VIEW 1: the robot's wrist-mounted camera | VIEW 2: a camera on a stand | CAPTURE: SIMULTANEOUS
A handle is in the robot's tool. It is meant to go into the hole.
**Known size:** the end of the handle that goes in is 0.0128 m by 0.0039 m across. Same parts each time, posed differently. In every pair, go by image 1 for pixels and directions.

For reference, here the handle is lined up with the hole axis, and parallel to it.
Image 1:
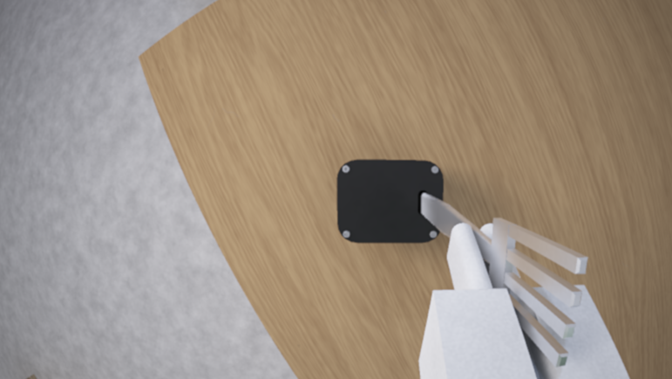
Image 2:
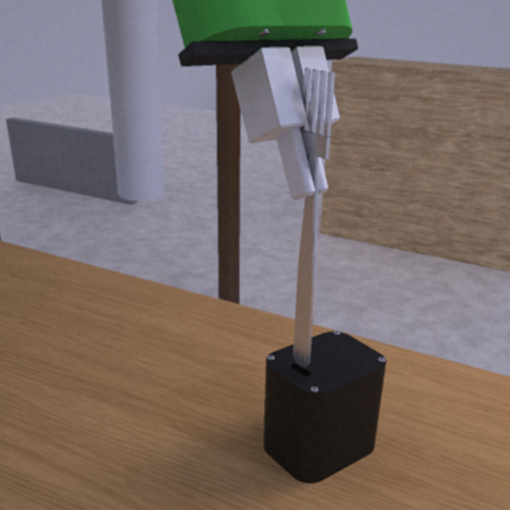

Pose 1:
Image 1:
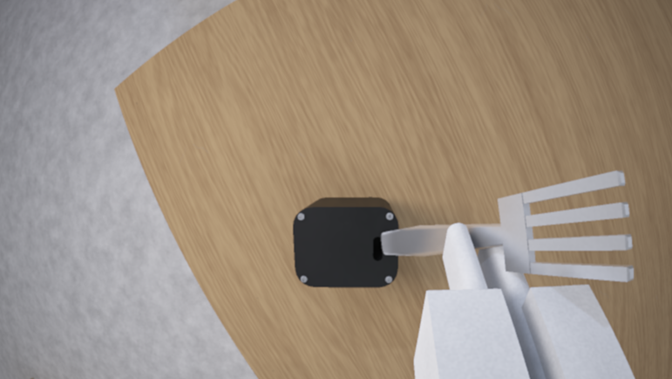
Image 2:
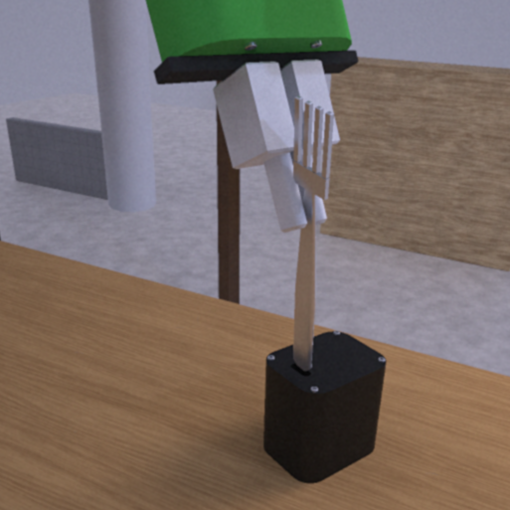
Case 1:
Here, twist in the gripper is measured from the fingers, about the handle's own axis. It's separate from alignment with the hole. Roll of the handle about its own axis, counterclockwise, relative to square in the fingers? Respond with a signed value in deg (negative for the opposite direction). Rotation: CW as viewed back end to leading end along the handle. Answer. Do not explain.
7
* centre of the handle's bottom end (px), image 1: (383,243)
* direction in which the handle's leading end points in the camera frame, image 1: [-0.22, 0.02, 0.97]

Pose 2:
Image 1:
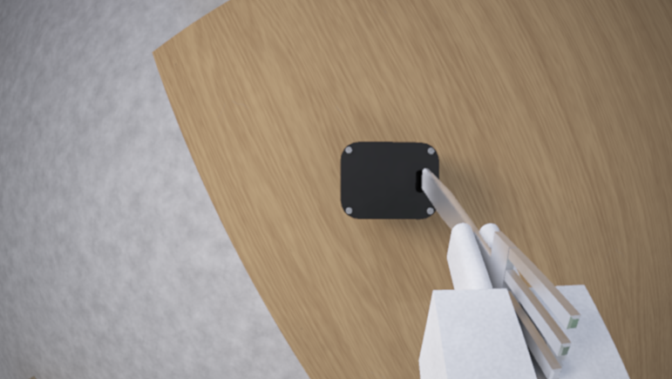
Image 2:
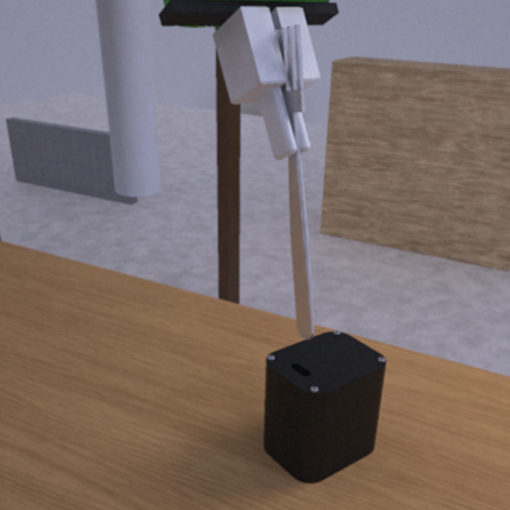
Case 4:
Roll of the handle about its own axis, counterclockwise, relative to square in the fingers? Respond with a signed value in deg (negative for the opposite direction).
0
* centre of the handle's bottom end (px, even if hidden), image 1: (424,178)
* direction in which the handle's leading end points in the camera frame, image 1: [0.00, -0.37, 0.93]

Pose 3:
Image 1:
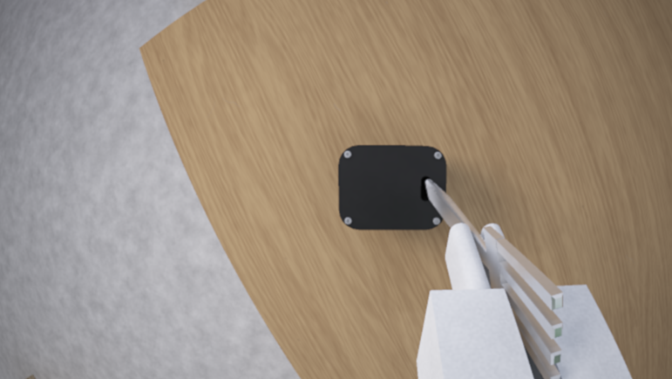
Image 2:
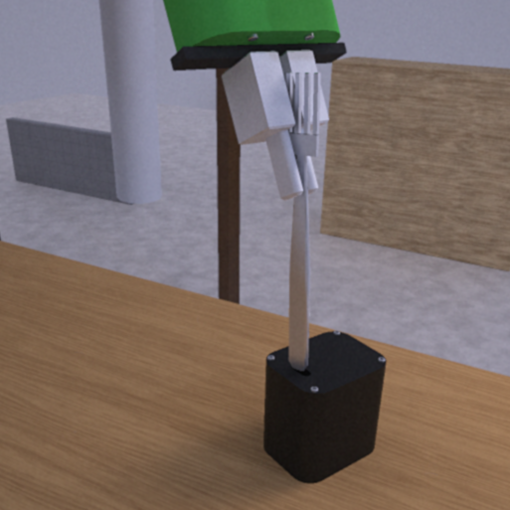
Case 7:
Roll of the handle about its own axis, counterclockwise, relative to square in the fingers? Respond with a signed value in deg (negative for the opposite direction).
14
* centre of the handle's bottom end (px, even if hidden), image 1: (429,189)
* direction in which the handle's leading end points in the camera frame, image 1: [0.03, -0.31, 0.95]

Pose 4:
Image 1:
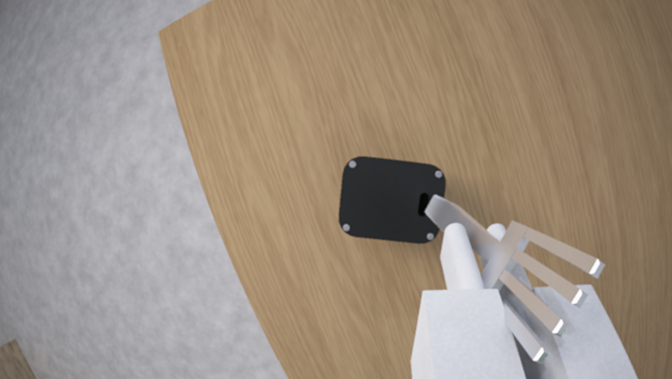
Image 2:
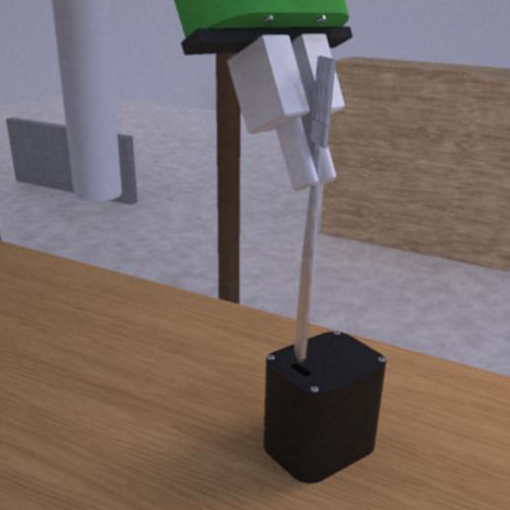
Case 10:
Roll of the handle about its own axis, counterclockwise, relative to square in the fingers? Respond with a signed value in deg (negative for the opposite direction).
-28
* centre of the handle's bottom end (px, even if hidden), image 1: (431,204)
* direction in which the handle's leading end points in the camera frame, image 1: [0.03, -0.22, 0.98]
